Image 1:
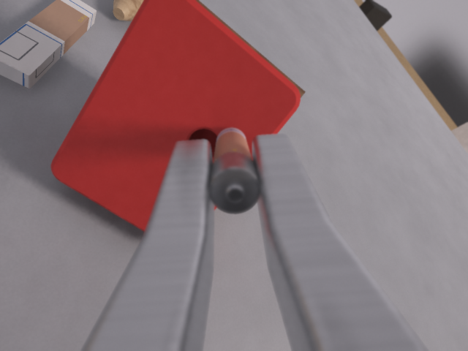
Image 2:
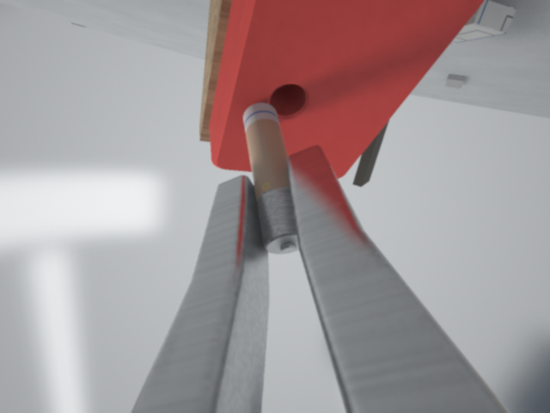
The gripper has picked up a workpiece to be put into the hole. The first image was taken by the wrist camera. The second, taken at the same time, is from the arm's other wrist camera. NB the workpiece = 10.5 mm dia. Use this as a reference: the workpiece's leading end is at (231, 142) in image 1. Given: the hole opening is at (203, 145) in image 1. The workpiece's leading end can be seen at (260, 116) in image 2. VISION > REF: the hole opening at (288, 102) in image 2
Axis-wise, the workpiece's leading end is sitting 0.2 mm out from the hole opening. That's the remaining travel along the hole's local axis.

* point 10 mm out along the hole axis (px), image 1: (201, 152)
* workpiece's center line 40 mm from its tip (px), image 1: (234, 184)
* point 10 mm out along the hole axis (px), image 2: (295, 124)
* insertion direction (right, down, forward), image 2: [-0.18, -0.82, 0.54]
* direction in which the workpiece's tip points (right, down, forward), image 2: [-0.18, -0.82, 0.54]
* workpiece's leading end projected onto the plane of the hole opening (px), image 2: (259, 116)
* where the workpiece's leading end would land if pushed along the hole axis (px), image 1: (231, 142)

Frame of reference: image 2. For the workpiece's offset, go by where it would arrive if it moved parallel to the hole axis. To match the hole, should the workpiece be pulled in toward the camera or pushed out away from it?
Pulled in

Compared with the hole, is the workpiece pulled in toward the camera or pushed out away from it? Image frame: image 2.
Pushed out

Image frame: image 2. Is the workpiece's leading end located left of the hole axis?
yes

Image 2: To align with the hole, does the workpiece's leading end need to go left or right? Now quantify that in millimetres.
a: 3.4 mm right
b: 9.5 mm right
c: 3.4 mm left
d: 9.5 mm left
b

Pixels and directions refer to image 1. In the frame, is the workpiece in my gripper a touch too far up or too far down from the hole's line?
up

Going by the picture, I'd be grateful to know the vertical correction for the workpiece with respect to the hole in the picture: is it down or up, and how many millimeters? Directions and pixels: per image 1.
Down, 1.0 mm
